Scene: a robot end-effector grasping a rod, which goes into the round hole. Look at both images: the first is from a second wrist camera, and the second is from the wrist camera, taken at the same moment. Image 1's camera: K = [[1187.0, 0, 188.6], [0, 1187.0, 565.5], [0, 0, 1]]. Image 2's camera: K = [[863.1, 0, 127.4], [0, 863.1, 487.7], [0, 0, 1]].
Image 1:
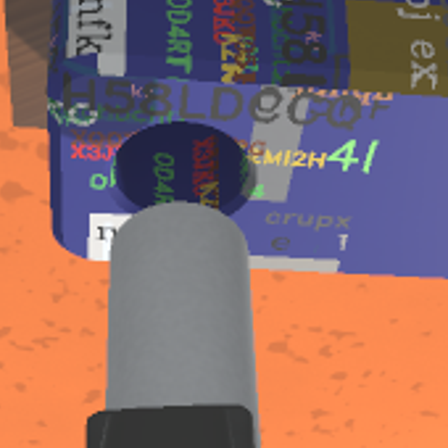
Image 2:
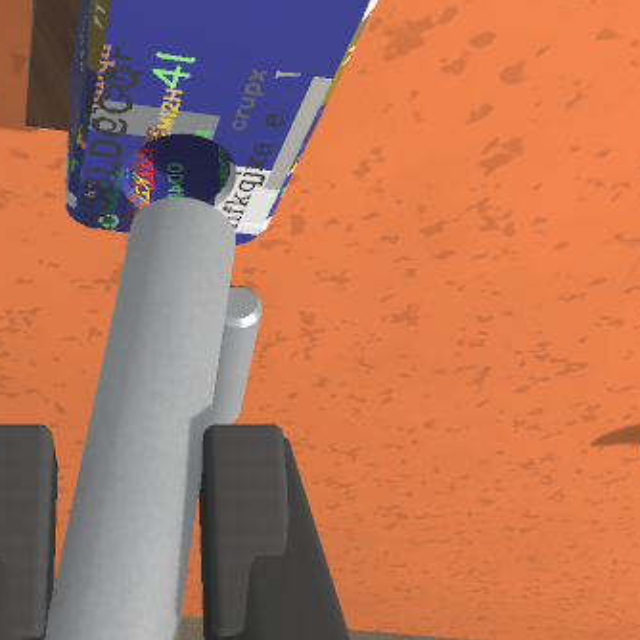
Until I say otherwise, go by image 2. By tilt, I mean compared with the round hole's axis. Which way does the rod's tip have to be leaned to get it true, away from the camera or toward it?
Toward
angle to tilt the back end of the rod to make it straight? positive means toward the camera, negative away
-3°
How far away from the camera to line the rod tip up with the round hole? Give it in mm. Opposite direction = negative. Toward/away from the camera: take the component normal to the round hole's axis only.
-0.3
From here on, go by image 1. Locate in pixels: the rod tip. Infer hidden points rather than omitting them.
[178, 245]
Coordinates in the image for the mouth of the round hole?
[180, 177]
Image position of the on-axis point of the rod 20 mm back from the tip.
[181, 403]
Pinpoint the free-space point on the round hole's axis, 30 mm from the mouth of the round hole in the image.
[179, 445]
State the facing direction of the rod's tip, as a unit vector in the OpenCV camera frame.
[-0.02, -0.84, 0.54]
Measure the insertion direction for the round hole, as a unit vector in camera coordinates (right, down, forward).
[0.00, -0.92, 0.39]
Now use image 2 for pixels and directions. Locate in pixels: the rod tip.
[185, 226]
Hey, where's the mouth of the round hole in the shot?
[178, 178]
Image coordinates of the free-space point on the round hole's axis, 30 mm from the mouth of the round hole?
[184, 378]
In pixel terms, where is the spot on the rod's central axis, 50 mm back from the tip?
[117, 598]
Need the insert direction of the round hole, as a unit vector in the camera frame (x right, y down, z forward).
[0.00, -0.92, 0.39]
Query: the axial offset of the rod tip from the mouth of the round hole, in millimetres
7.6 mm
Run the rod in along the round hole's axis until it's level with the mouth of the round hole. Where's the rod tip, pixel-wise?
[183, 179]
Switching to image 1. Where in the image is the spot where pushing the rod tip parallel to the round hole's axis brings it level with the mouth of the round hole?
[179, 182]
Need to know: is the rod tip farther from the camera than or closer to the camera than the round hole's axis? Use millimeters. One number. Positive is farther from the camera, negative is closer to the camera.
+0.7
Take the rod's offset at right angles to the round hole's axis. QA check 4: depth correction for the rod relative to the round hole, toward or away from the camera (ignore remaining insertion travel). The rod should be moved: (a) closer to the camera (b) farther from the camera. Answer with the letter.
a
